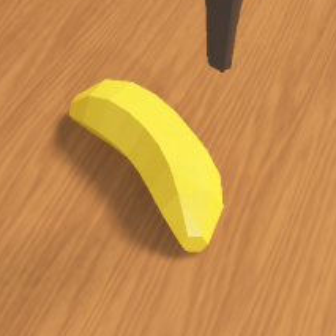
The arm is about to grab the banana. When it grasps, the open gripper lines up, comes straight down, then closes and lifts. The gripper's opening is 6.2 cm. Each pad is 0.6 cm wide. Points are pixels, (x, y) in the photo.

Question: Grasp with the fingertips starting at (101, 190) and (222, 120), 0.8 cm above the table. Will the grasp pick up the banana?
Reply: Yes.
